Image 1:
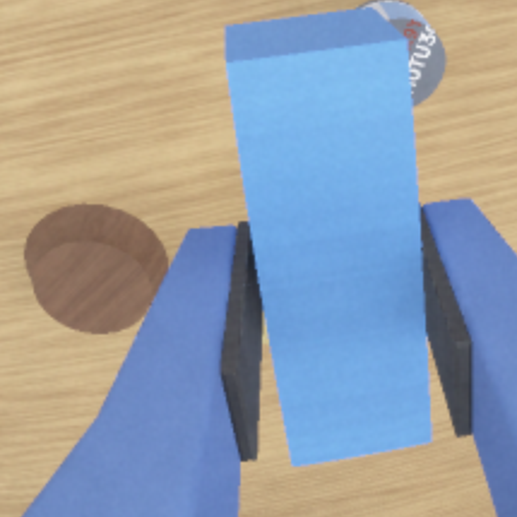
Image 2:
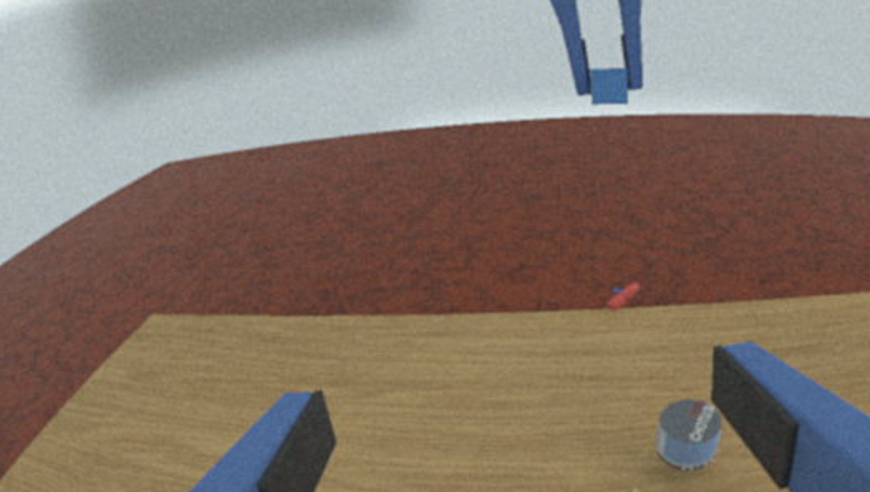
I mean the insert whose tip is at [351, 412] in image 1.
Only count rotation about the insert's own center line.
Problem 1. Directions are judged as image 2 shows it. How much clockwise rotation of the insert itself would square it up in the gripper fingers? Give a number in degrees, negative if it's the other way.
-5.1
